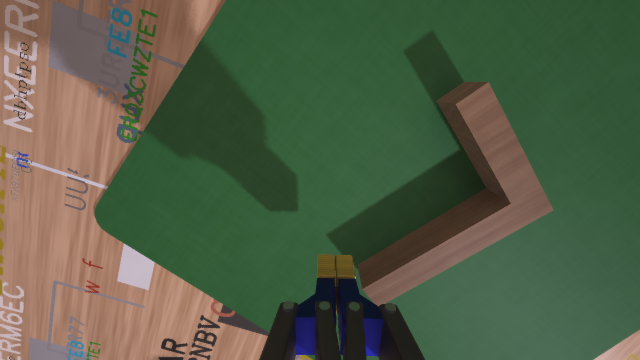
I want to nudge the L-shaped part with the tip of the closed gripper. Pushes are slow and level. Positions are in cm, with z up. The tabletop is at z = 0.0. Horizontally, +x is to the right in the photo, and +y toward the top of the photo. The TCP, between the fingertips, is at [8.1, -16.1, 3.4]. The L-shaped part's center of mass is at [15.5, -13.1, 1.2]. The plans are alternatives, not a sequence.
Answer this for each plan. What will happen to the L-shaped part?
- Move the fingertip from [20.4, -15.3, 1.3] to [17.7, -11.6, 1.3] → It slides, and turns counterclockwise by about 25° (seen from above).
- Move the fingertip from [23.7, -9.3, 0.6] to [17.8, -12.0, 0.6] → It slides along with almost no turn.
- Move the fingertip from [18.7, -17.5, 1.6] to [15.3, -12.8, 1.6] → It slides along with almost no turn.
